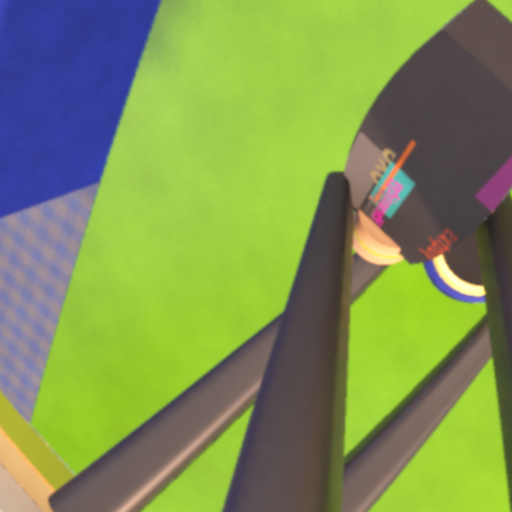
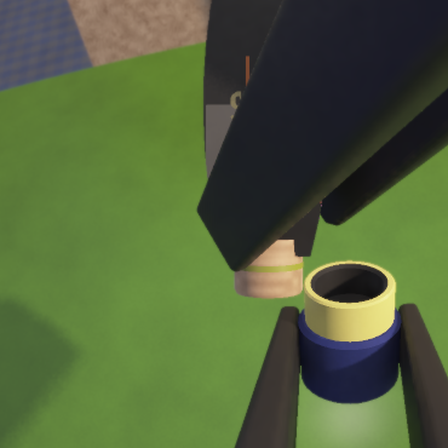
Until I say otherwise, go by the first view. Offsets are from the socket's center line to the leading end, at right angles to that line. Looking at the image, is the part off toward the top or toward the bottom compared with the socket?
It's off toward the top of the image.
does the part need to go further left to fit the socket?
no
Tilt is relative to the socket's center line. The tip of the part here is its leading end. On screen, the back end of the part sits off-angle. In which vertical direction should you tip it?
Down
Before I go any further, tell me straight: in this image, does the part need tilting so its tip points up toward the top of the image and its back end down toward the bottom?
Yes
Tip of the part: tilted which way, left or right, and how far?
15.1° to the left
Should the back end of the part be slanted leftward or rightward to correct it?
It should be slanted leftward.
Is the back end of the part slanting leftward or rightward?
It slants rightward.
